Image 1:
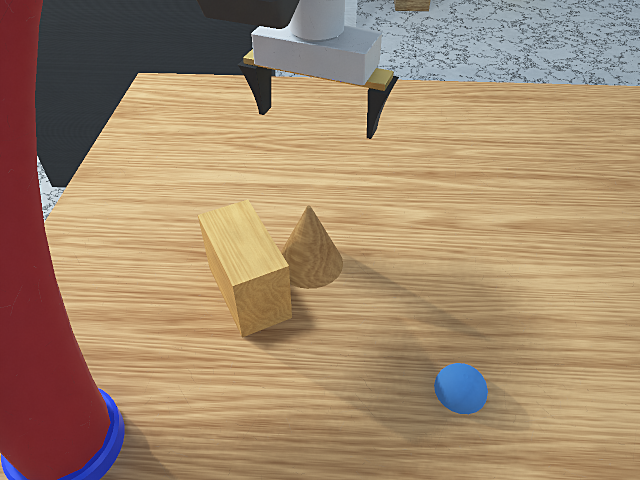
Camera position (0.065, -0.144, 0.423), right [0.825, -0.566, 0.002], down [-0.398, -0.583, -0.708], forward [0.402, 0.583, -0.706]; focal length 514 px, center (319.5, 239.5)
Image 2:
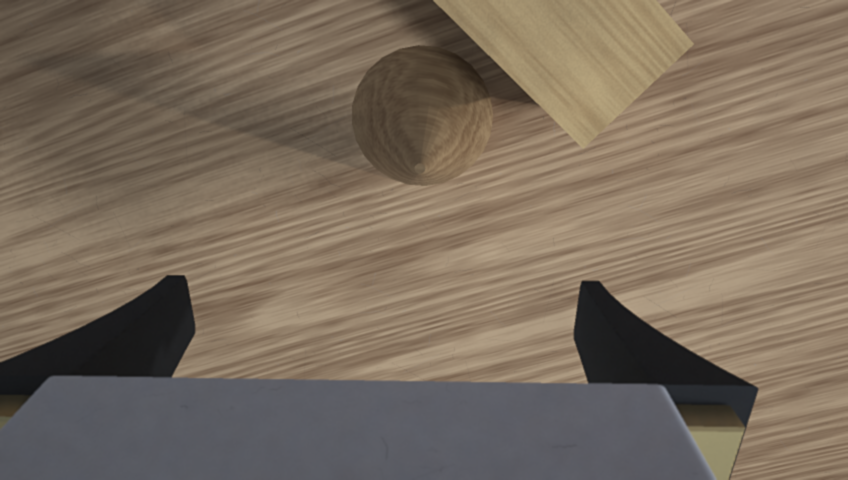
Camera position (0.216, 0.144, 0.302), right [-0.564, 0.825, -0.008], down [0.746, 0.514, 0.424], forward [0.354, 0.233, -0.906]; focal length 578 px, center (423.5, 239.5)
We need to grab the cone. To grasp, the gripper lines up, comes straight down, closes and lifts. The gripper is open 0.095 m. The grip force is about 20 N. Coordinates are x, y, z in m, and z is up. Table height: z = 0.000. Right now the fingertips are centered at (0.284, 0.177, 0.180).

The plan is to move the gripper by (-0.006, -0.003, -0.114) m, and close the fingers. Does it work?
Yes

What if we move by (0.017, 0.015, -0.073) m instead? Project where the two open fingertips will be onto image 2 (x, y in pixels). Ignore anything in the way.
(281, 253) and (532, 256)

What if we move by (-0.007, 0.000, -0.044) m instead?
(252, 215) and (558, 219)

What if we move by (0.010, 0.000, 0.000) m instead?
(174, 331) and (550, 336)

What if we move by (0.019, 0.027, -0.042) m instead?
(288, 316) and (571, 320)

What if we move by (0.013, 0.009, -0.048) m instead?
(253, 268) and (537, 272)

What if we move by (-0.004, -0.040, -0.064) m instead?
(156, 132) and (445, 136)

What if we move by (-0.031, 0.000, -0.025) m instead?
(275, 171) and (632, 176)
